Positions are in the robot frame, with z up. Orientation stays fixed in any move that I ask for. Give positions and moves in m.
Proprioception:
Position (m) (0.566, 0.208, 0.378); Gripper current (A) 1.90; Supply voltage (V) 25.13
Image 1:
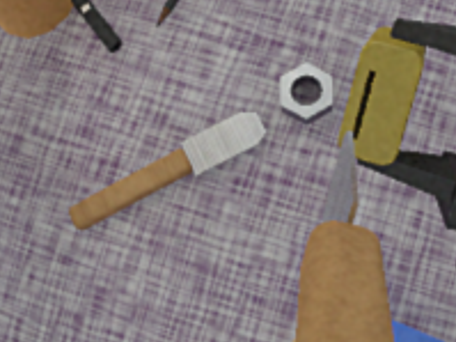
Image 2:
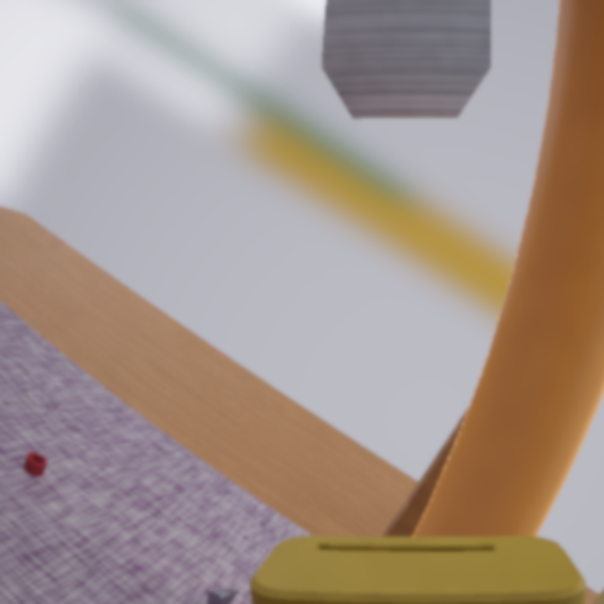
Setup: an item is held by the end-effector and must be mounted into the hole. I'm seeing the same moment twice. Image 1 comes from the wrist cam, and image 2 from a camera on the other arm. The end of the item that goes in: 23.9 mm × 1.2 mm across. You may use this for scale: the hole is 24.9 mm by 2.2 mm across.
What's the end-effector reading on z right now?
0.378
